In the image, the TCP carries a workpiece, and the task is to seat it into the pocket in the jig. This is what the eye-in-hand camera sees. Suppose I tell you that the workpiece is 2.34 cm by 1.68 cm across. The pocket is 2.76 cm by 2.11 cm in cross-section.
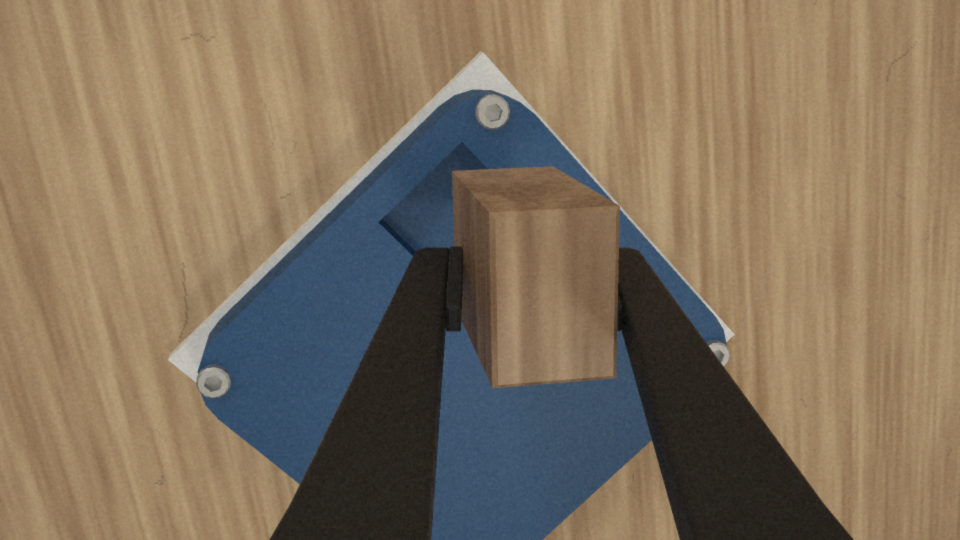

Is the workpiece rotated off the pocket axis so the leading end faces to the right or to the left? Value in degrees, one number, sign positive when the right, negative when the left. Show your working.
Leading end at [503, 237]
30 mm back along its center line: [544, 285]
If it were straight, that would be at [547, 293]
The difference has a component of 3.7 px to the left
At about 7.17 px/mm, that's 3.7 / 7.17 = 0.5 mm
Its rear end leans asin(0.5 / 30) = 1° that way, so its leading end points to the right
Answer: +1

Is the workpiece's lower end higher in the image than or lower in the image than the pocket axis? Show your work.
Leading end at [503, 237], pocket at [471, 234]
Gap along the axis ≈ 16.7 mm
Pushed straight in, it lands at [485, 214]
Its miss has a component of 19.1 px toward the top of the picture
Scale that way ≈ 5.22 px/mm
Offset = 19.1 / 5.22 = 3.7 mm
Answer: higher

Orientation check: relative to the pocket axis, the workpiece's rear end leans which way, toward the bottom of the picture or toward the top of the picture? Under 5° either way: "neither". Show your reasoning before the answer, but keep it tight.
Leading end at [503, 237]
30 mm back along its center line: [544, 285]
If it were straight, that would be at [547, 293]
The difference has a component of 8.2 px toward the top of the picture
At about 7.0 px/mm, that's 8.2 / 7.0 = 1.2 mm
Its rear end leans asin(1.2 / 30) = 2° that way, so its leading end points toward the bottom of the picture
Answer: neither

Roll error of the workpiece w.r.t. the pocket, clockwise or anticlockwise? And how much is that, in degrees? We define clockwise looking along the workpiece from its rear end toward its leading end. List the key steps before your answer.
Across its leading end, its midline runs from [457, 239] to [548, 234]
Matched to the pocket, that would run from [469, 269] to [536, 205]
So it's rolled about 42° clockwise
Answer: 42° clockwise

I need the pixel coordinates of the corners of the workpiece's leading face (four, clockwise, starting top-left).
[455, 174], [548, 169], [548, 297], [459, 303]

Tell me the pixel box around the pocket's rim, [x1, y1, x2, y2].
[378, 141, 559, 320]

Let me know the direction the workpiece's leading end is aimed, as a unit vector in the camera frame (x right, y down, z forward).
[-0.16, -0.25, 0.95]

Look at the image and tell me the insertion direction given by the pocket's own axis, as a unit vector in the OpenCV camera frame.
[-0.18, -0.29, 0.94]
